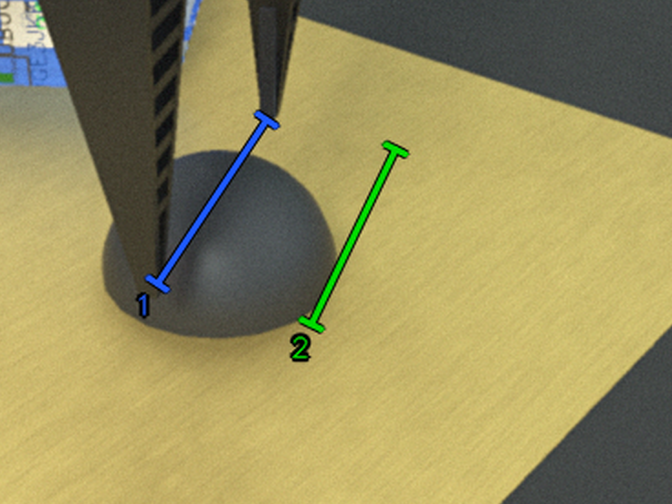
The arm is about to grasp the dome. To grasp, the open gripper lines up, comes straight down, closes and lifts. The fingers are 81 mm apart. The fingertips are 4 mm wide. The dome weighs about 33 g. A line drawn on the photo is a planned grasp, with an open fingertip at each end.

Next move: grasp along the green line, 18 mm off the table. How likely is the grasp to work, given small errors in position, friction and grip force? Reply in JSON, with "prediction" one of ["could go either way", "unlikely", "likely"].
{"prediction": "unlikely"}
